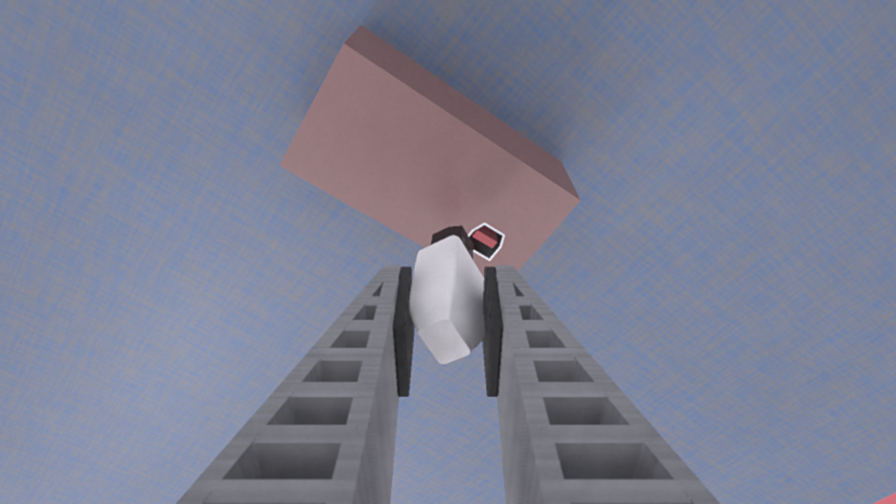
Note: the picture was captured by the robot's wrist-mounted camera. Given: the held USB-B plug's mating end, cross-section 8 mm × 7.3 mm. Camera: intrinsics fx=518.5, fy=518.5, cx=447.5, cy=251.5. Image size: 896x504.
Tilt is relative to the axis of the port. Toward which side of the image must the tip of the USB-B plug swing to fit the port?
Left
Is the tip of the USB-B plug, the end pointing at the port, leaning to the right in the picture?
Yes
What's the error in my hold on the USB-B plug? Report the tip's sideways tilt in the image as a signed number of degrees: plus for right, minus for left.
3°
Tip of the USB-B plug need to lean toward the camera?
Yes
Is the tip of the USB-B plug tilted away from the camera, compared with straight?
Yes
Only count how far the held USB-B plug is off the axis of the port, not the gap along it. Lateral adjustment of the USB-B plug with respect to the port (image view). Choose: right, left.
Right
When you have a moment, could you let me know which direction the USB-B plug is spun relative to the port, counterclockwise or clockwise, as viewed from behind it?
Clockwise
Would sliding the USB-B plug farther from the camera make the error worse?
No
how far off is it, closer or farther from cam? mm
closer, 6 mm
